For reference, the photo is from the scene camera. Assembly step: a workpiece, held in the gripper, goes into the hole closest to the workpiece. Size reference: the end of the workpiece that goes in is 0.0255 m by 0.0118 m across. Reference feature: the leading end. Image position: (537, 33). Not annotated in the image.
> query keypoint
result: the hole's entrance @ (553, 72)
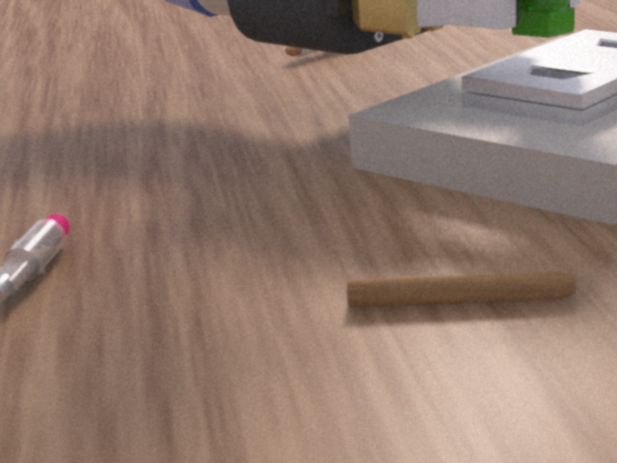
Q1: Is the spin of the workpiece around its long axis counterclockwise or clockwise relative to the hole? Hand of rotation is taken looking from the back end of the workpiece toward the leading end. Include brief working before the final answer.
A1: Across its leading end, its midline runs from (509, 31) to (565, 35)
Matched to the hole, that would run from (511, 30) to (563, 36)
So it's rolled about 7° counterclockwise
Answer: Counterclockwise
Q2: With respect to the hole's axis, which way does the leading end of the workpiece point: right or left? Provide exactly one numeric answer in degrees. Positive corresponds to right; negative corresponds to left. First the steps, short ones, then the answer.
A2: Leading end at (537, 33)
10 mm back along its center line: (537, 6)
If it were straight, that would be at (537, 6)
The difference has a component of 0.0 px right
At about 2.68 px/mm, that's 0.0 / 2.68 = 0.0 mm
Its back end leans asin(0.0 / 10) = 0° that way
Answer: 0
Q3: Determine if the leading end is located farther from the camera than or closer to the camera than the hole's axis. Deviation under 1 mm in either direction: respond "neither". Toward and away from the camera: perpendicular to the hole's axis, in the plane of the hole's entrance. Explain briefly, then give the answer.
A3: Leading end at (537, 33), hole at (553, 72)
Gap along the axis ≈ 14.1 mm
Pushed straight in, it lands at (536, 70)
Its miss has a component of 2.8 px farther from the camera
Scale that way ≈ 0.65 px/mm
Offset = 2.8 / 0.65 = 4.3 mm
Answer: Farther
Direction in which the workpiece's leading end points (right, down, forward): [0.05, 0.89, 0.45]
